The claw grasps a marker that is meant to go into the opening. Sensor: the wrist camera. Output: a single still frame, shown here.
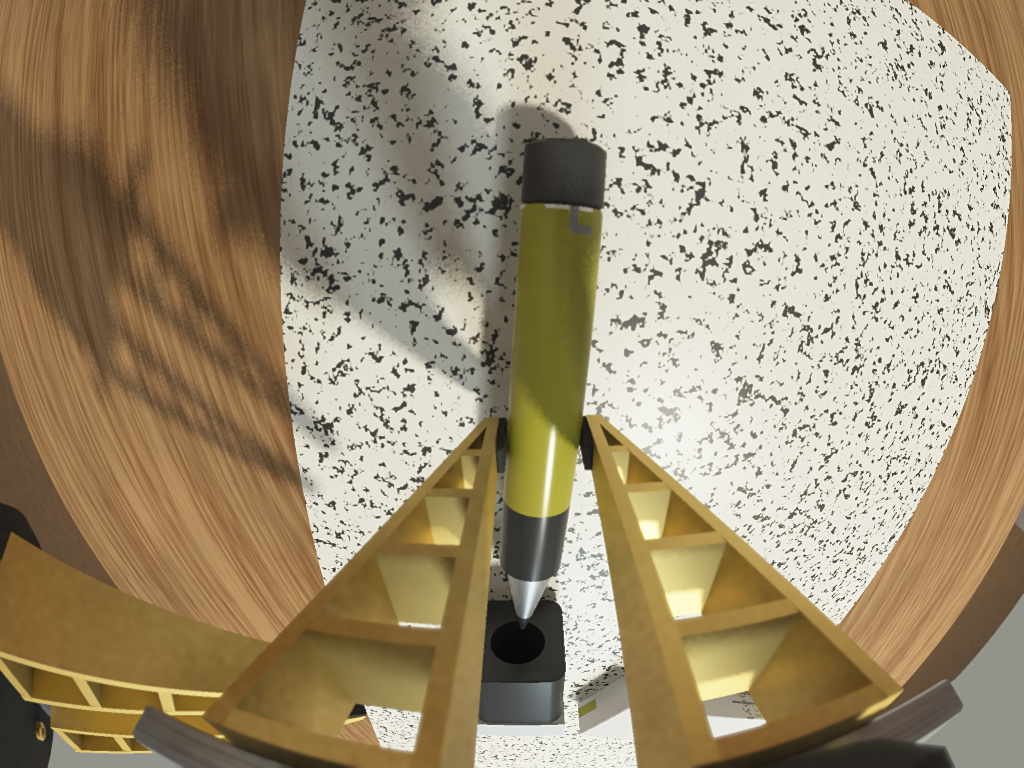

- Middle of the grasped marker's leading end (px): (522, 627)
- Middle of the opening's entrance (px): (517, 641)
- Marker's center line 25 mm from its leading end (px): (528, 578)
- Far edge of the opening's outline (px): (516, 621)
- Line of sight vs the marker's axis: 39 degrees
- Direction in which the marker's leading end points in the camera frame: [-0.06, 0.94, 0.32]
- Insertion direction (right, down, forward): [0.04, 0.92, 0.38]
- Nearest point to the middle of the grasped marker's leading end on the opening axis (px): (516, 624)
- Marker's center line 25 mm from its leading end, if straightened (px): (520, 581)
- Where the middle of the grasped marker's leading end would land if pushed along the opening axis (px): (523, 644)
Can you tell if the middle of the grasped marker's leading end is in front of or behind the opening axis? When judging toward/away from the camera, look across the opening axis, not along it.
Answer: In front
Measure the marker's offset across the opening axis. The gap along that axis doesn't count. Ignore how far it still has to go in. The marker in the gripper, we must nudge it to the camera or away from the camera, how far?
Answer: Away from the camera, 1.5 mm.
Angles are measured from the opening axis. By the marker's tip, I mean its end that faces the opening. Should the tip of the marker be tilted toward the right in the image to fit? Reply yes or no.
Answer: yes
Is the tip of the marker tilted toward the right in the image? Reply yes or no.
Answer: no
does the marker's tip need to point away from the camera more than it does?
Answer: yes
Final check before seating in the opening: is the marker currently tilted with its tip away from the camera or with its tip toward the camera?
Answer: It is tilted with its tip 3° toward the camera.
